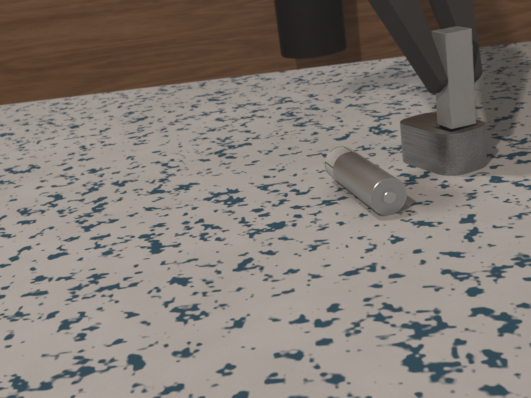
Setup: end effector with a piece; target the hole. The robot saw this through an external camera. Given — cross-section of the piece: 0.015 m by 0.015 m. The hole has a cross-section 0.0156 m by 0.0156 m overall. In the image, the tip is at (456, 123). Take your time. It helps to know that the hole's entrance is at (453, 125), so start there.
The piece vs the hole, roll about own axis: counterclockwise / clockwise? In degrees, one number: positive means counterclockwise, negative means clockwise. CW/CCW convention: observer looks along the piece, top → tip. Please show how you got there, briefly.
Across its tip, its midline runs from (443, 126) to (469, 120)
Matched to the hole, that would run from (445, 126) to (467, 120)
So it's rolled about 9° clockwise
Answer: -9
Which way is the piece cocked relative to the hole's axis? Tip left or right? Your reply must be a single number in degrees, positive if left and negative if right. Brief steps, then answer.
Tip at (456, 123)
30 mm back along its center line: (453, 66)
If it were straight, that would be at (453, 66)
The difference has a component of 0.0 px right
At about 2.01 px/mm, that's 0.0 / 2.01 = 0.0 mm
Its top leans asin(0.0 / 30) = 0° that way
Answer: 0
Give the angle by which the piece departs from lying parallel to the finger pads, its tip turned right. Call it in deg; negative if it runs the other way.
0
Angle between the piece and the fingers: 35 degrees
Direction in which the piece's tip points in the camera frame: [0.13, 0.93, 0.33]
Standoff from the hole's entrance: 1.4 mm
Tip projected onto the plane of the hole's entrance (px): (456, 125)
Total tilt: 0 degrees
